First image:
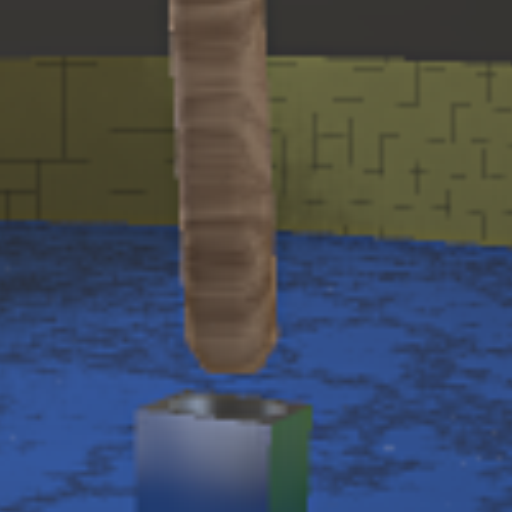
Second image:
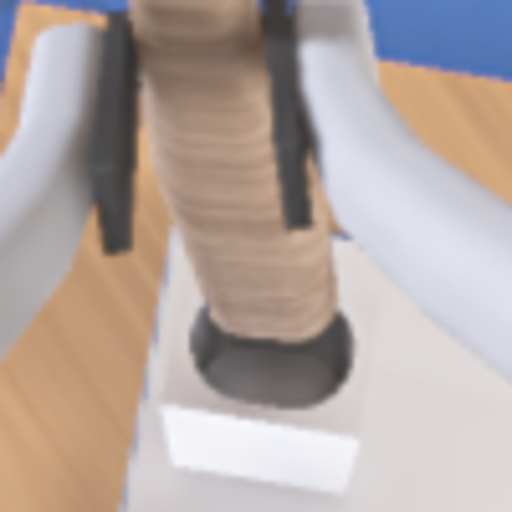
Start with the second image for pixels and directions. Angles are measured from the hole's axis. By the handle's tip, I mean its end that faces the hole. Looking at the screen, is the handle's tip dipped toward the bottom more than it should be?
Yes
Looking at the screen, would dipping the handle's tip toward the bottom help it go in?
No
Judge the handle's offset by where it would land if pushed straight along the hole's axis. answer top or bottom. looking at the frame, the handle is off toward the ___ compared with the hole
top
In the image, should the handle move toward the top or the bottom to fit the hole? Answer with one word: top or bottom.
bottom
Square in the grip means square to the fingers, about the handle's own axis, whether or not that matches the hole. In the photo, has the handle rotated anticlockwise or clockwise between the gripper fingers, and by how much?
It has rotated 13° clockwise between the fingers.
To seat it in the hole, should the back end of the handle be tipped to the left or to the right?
right
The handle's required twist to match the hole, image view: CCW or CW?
CW
